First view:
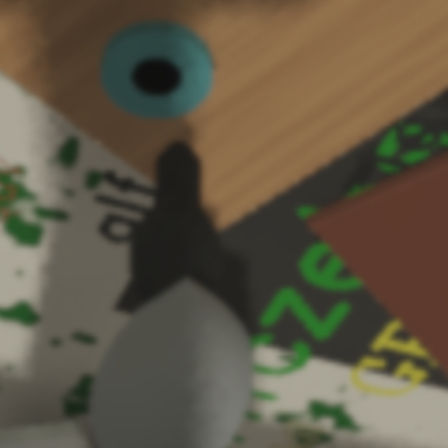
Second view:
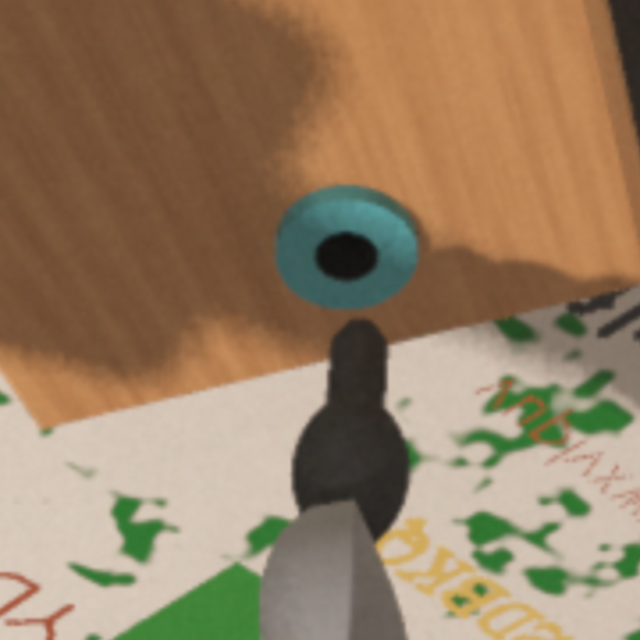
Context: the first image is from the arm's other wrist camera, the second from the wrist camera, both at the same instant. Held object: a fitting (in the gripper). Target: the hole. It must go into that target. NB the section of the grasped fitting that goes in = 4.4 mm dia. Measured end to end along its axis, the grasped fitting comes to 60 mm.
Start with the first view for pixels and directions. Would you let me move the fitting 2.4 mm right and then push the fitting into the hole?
No. That move goes the wrong way. Tilt the fitting's back end 3° away from the camera, pivoting on its tip. Shift the fitting 2.4 mm left. Then guide it straight in.
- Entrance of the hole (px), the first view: [156, 77]
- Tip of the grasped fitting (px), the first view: [178, 151]
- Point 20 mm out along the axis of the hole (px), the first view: [150, 224]
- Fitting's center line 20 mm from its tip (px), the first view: [173, 304]
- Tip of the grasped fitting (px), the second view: [360, 330]
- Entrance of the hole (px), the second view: [346, 257]
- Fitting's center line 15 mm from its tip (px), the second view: [350, 480]
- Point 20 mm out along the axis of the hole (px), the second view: [347, 445]
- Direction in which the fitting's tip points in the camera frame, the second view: [0.06, -0.82, 0.57]
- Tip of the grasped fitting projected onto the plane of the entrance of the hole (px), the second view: [359, 235]
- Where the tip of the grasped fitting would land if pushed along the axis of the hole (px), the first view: [180, 77]
